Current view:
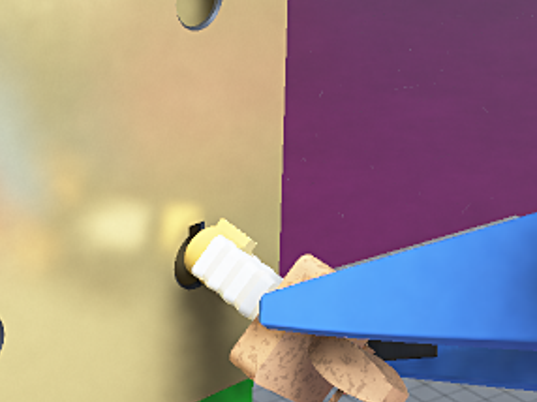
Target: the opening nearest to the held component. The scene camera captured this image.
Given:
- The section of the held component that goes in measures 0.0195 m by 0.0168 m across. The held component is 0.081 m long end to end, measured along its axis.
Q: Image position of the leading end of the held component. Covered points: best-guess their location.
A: (204, 248)
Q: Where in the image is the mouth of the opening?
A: (196, 260)
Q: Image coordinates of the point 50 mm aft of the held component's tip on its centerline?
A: (316, 338)
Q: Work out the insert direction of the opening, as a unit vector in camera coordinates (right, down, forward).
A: [-0.63, -0.25, 0.73]
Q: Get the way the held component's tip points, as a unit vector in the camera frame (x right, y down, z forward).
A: [-0.57, -0.48, 0.67]
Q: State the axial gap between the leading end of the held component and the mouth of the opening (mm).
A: 2.1 mm
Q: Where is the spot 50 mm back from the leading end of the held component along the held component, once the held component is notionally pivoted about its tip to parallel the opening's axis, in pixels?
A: (329, 300)
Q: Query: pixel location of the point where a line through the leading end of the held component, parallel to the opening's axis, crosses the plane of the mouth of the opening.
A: (199, 246)
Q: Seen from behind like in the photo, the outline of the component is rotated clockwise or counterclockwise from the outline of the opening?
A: clockwise
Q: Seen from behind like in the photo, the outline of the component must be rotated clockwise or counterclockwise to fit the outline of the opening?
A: counterclockwise
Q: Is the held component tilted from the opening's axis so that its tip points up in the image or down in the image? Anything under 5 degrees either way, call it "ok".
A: up
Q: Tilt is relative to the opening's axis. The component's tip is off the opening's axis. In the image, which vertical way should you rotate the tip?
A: Down
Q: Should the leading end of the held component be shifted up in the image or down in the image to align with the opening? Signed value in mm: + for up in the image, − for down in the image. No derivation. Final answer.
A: -4.2
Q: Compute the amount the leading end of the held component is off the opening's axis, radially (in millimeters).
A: 4.3 mm
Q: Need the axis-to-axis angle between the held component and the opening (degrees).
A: 14 degrees
